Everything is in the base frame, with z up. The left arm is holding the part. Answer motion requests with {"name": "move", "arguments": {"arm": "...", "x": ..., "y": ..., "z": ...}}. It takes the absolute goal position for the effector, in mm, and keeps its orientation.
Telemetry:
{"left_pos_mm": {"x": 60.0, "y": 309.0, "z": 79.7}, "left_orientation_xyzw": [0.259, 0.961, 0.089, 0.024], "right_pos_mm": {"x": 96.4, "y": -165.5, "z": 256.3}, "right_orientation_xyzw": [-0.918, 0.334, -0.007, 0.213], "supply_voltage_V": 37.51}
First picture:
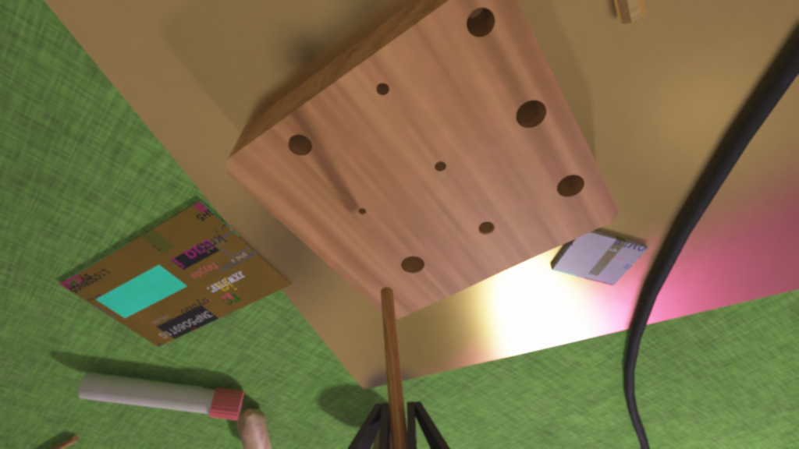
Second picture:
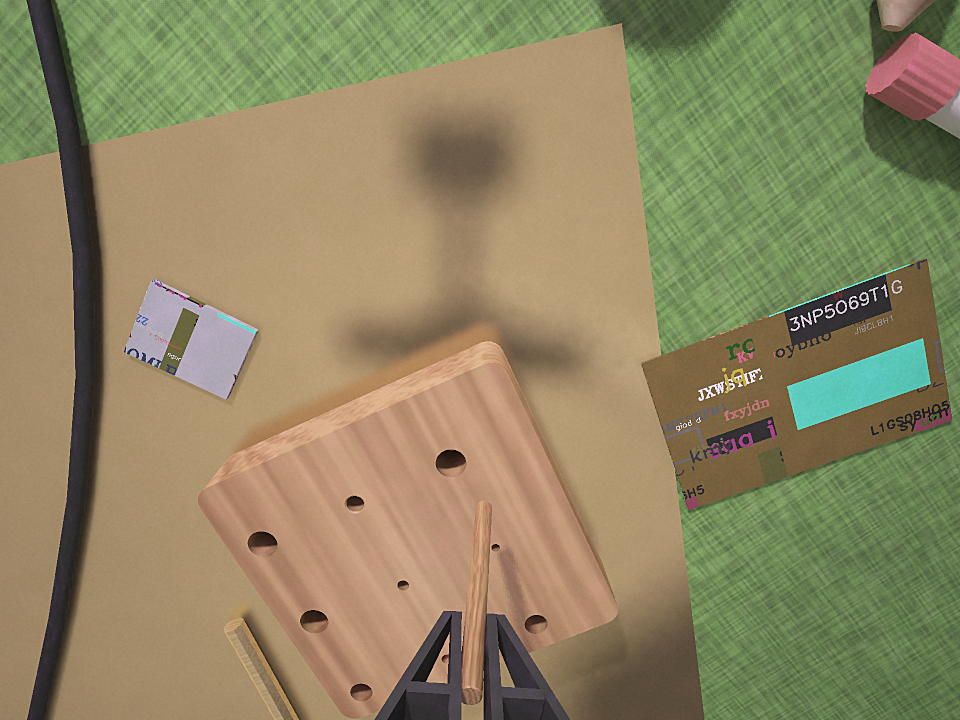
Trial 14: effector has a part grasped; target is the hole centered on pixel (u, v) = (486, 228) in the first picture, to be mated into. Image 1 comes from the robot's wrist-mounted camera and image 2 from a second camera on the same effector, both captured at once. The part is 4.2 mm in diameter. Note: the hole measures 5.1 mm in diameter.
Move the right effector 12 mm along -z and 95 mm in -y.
{"name": "move", "arguments": {"arm": "right", "x": 96.4, "y": -260.5, "z": 244.3}}
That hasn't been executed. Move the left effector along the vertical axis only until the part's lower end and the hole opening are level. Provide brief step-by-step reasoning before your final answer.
Now at {"x": 60.0, "y": 309.0, "z": 79.7}
Move by {"x": 0.0, "y": 0.0, "z": -15.7}
x: 60.0 + 0.0 = 60.0
y: 309.0 + 0.0 = 309.0
z: 79.7 - 15.7 = 64.0
So: {"name": "move", "arguments": {"arm": "left", "x": 60.0, "y": 309.0, "z": 64.0}}
